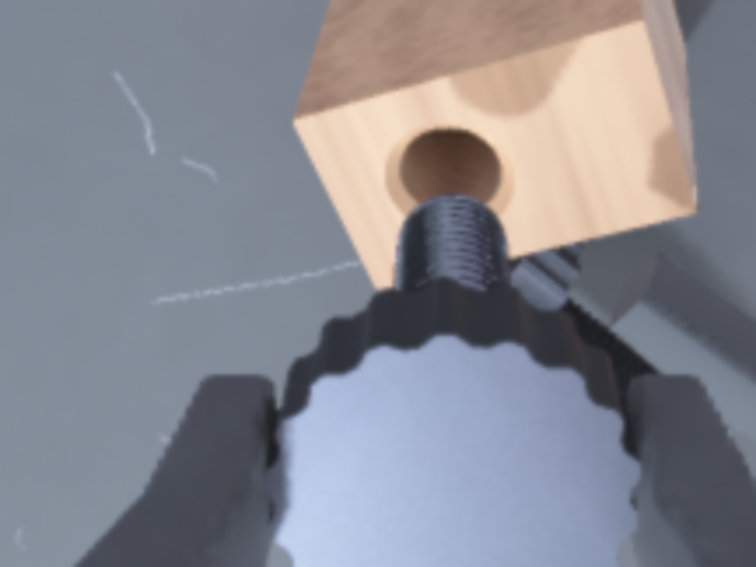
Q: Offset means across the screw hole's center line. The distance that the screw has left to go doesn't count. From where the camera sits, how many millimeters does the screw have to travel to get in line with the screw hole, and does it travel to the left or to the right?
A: 1.3 mm, to the left
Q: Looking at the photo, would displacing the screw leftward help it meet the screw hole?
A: Yes
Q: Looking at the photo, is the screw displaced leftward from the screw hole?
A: No
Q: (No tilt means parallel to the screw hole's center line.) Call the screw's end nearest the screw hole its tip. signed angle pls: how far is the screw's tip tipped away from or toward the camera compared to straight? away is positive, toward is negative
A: +12°
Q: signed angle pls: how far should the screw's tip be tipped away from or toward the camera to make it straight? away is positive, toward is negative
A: -12°
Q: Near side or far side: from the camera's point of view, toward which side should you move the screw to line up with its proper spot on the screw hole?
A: Far side
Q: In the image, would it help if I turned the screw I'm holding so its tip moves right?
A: Yes
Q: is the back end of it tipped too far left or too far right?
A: right
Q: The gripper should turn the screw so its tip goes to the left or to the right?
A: So the tip goes to the right.
